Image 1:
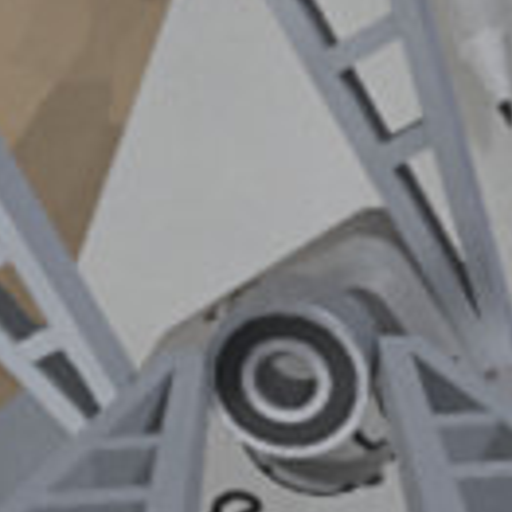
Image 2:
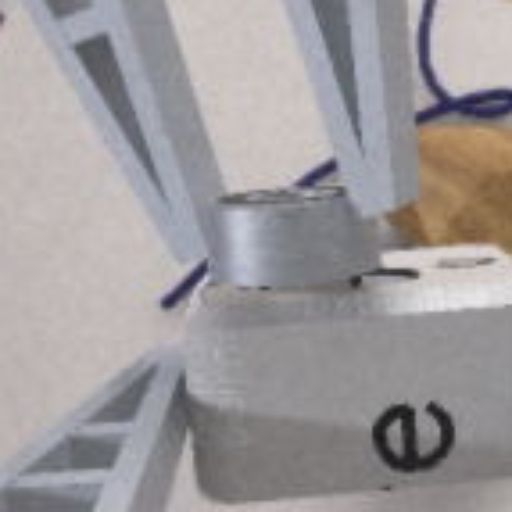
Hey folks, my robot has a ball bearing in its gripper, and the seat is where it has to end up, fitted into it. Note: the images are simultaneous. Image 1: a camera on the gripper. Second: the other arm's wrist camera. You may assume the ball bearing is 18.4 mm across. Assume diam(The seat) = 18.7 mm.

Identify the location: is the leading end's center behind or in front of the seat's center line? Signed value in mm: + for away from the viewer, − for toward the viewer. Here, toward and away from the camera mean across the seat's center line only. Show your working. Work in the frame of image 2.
Image 2: leading end at (295,270), seat at (339,279)
Image 1: leading end at (300,350), seat at (316,424)
Let g be the gap along the axis, d the offset away from image 2's camera, and s the offset to the right in image 2
s ≈ -4.7 mm
In image 2 it looks 1.4 mm out along the axis: 0.99 g + 0.14 d = 1.4
In image 1 it looks -4.3 mm across the axis (right is positive): 0.77 d - 0.64 s = -4.3
Solving: g = 2.8 mm, d = -9.5 mm
So: -9.5
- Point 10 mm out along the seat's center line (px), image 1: (302,468)
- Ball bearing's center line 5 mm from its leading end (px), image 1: (291,369)
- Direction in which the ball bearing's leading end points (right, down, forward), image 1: [0.17, -0.29, 0.94]
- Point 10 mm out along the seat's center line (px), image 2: (332,192)
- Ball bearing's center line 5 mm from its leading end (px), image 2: (292,223)
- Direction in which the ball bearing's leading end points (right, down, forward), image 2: [0.07, 0.99, 0.13]
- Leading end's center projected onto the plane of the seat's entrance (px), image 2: (297,295)
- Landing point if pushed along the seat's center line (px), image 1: (304,340)
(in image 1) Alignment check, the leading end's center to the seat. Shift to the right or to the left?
Right
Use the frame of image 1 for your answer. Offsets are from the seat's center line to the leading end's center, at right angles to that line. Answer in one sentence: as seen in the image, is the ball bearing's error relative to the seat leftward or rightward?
Its error is leftward.
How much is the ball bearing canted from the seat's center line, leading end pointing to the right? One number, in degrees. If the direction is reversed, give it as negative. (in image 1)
2
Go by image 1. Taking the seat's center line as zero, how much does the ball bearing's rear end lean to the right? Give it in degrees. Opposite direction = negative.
-2
